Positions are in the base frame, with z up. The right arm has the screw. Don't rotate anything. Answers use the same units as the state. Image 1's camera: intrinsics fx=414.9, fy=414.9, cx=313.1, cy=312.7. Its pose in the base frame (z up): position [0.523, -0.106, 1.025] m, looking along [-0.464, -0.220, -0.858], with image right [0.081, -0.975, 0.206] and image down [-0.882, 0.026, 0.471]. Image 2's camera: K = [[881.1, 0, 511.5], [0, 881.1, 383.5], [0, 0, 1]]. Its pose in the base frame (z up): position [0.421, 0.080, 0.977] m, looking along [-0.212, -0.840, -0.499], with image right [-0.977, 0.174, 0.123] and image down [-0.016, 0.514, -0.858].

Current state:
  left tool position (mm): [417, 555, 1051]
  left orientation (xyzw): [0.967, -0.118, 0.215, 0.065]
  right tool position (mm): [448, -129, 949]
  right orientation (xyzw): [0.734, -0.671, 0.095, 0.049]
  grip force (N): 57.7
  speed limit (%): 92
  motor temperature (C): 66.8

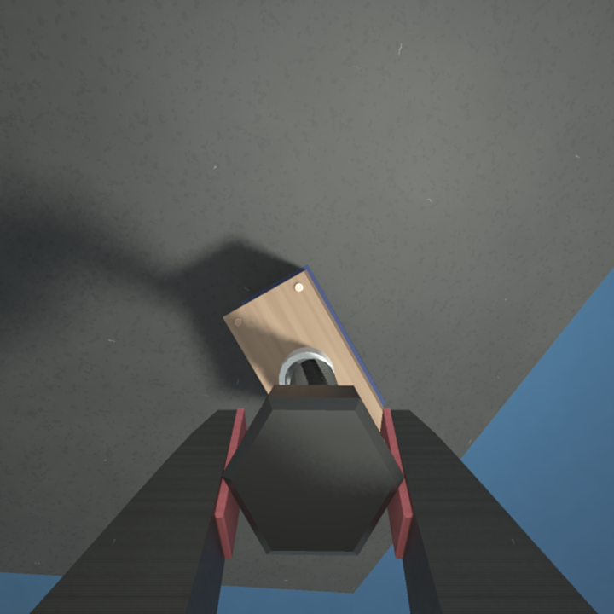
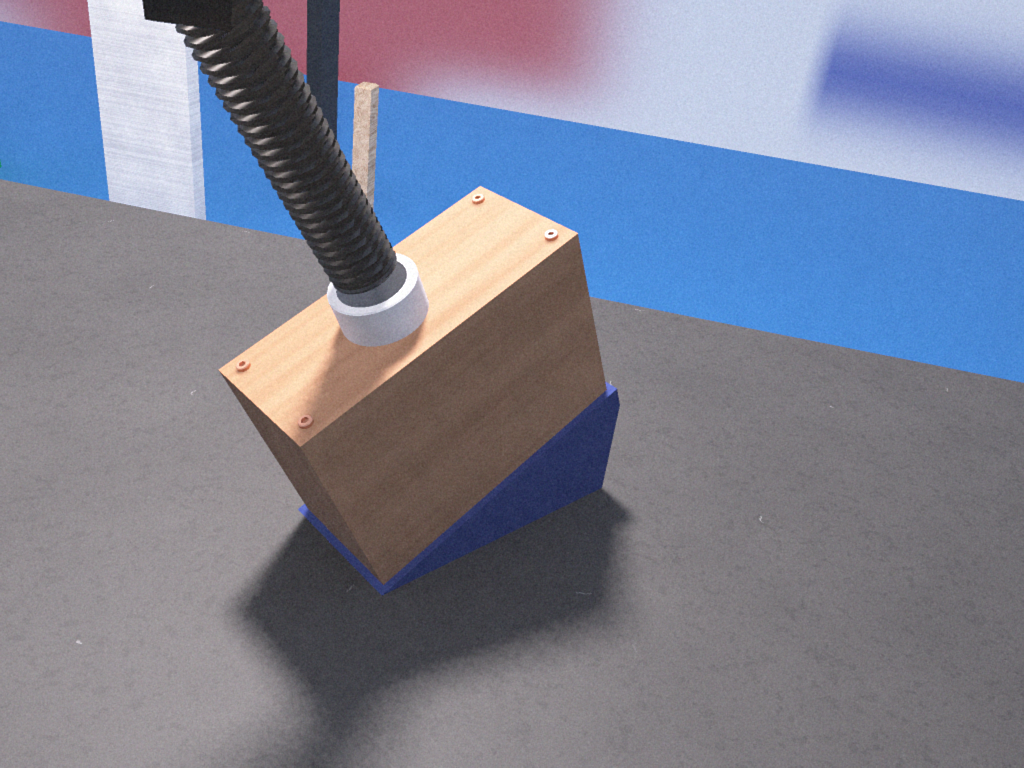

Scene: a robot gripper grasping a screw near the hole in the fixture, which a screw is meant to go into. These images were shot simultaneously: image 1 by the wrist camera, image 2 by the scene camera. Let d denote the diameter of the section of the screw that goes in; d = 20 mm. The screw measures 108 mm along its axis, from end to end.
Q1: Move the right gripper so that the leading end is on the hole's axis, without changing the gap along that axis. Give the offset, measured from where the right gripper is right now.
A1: [-1, 3, 0]

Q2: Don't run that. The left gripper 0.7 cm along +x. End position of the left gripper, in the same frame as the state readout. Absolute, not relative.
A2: [424, 555, 1051]
